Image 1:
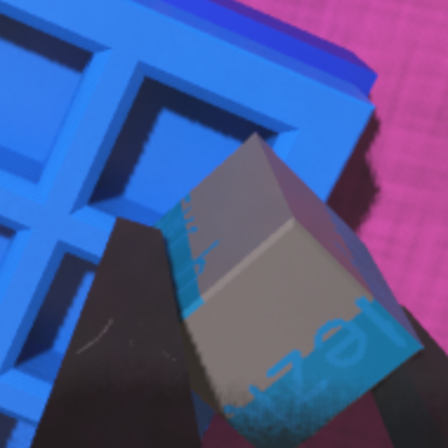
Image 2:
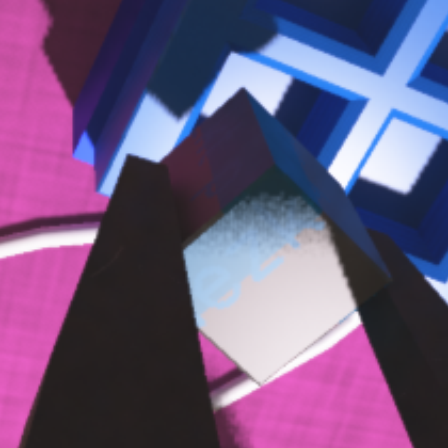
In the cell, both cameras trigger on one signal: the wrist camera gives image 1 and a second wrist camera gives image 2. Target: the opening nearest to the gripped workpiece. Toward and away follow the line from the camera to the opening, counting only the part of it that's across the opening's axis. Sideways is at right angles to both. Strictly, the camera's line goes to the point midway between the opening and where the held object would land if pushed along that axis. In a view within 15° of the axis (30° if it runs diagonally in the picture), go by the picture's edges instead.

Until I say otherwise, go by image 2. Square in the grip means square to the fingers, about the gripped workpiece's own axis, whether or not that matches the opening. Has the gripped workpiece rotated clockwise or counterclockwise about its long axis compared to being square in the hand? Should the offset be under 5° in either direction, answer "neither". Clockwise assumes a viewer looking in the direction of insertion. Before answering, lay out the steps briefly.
Across its leading end, its midline runs from (186, 226) to (289, 137)
Square in the fingers, that would run from (212, 241) to (262, 121)
So it's rolled about 27° clockwise
Answer: clockwise

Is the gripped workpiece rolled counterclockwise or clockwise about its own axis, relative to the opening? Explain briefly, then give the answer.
Across its leading end, its midline runs from (186, 226) to (289, 137)
Matched to the opening, that would run from (207, 239) to (268, 123)
So it's rolled about 22° clockwise
Answer: clockwise

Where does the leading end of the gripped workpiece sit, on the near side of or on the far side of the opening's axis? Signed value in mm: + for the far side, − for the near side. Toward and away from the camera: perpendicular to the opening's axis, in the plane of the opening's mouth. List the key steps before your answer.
Image 2: leading end at (237, 182), opening at (262, 137)
Image 1: leading end at (248, 240), opening at (182, 173)
Let g be the gap along the axis, d the offset away from image 2's camera, and s the offset to the right in image 2
s ≈ -6.0 mm
In image 2 it looks 4.7 mm out along the axis: 0.44 g + 0.9 d + 0.03 s = 4.7
In image 1 it looks 10.2 mm out along the axis: 0.27 g - 0.95 d + 0.16 s = 10.2
Solving: g = 22.2 mm, d = -5.4 mm
Answer: -5.4

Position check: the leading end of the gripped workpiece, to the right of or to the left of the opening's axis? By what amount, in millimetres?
6.0 mm left

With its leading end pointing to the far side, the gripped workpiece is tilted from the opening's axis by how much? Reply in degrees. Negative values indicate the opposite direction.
4

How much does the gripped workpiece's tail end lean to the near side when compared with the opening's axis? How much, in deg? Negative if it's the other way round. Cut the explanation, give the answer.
4
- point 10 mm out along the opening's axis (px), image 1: (185, 192)
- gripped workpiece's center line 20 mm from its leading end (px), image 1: (270, 306)
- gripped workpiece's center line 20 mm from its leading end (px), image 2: (255, 243)
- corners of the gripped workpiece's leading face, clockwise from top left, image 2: (139, 182), (242, 89), (335, 183), (232, 269)
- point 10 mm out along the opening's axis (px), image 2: (273, 163)
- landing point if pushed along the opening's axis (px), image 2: (217, 121)
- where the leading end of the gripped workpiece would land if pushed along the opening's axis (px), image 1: (232, 192)

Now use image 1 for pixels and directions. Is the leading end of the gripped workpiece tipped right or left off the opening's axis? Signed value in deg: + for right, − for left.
0

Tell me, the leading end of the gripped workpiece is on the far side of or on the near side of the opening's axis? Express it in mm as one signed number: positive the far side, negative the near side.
4.8

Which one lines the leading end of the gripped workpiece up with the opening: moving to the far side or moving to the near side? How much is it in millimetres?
4.8 mm to the near side
